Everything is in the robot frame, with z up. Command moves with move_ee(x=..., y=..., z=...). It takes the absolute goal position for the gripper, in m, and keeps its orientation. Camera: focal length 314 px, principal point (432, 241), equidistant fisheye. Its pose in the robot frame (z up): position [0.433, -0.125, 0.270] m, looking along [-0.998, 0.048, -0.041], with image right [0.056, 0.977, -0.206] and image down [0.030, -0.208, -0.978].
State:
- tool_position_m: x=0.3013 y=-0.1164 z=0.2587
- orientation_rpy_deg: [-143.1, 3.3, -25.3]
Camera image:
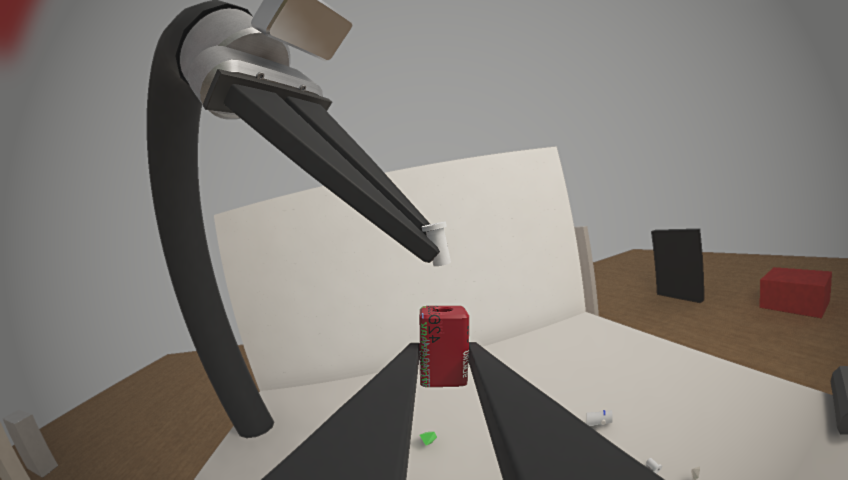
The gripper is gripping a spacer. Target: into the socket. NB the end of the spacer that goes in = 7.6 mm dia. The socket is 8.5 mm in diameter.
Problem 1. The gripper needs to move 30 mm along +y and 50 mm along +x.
move_ee(x=0.3513, y=-0.0864, z=0.2587)
